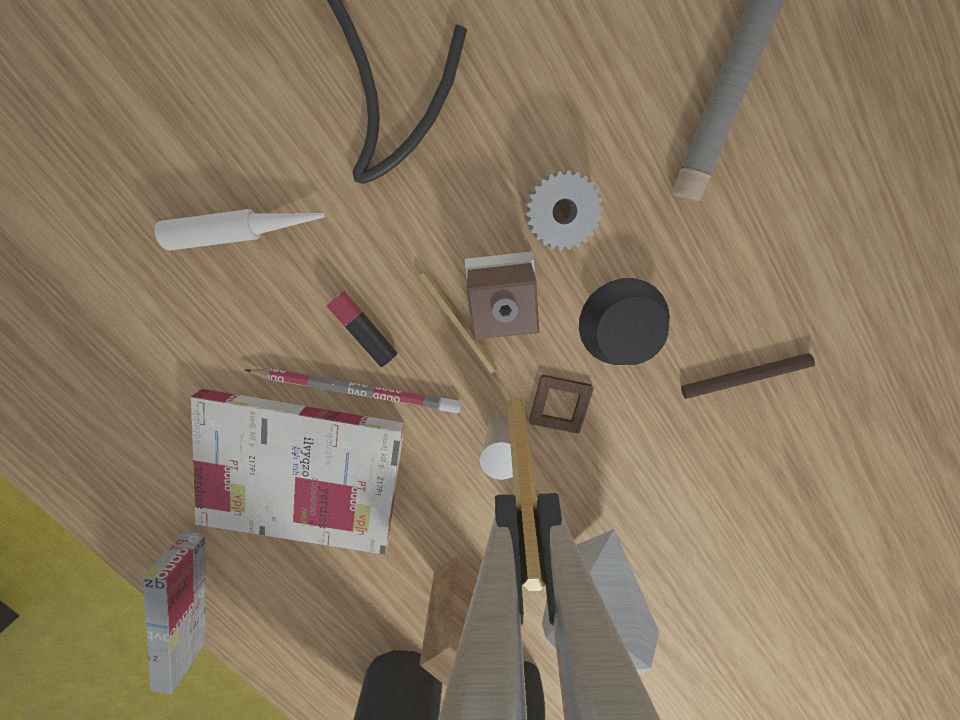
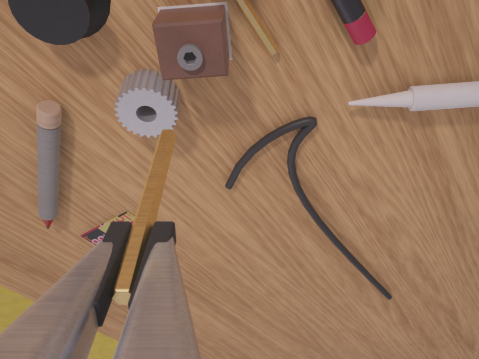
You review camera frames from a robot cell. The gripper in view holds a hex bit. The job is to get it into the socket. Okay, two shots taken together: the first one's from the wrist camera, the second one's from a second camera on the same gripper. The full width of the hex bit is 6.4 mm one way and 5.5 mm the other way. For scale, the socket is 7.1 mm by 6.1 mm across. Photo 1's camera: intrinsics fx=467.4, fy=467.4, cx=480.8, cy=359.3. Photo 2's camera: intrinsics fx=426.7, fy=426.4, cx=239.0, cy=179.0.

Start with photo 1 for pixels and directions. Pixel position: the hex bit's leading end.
(515, 402)
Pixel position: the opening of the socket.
(505, 310)
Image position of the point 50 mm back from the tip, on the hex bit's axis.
(525, 502)
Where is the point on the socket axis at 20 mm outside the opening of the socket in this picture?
(506, 327)
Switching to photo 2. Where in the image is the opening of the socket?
(189, 58)
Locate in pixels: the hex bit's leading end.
(167, 135)
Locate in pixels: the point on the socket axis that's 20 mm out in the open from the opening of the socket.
(186, 72)
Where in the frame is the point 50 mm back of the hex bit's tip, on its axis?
(144, 223)
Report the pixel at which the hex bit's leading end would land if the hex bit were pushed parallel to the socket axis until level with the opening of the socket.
(189, 57)
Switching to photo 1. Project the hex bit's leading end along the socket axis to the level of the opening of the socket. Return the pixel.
(506, 311)
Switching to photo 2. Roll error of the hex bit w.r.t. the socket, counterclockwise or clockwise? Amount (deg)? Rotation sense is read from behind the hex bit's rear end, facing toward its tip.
Clockwise, 4.2°
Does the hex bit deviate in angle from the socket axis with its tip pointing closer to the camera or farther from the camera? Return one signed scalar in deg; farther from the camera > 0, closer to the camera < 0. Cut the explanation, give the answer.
0.0
